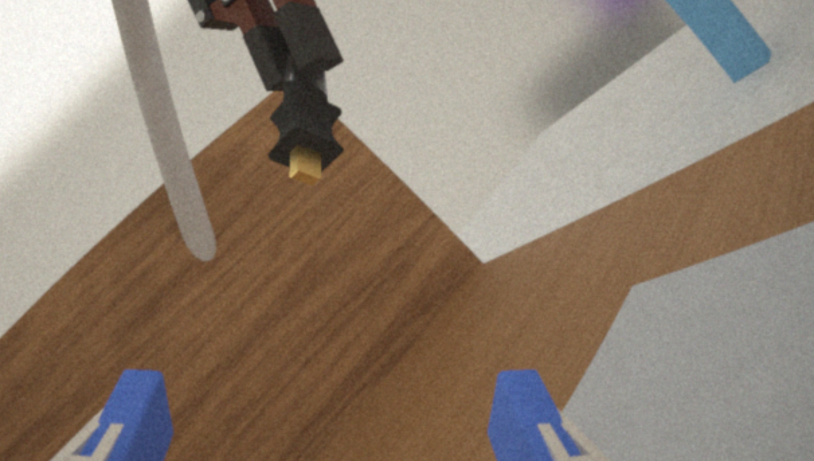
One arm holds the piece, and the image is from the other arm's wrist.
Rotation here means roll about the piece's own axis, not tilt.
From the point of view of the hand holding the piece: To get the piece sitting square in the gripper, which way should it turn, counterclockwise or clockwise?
counterclockwise
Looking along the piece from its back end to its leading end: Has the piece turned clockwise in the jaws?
yes
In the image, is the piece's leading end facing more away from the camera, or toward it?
toward
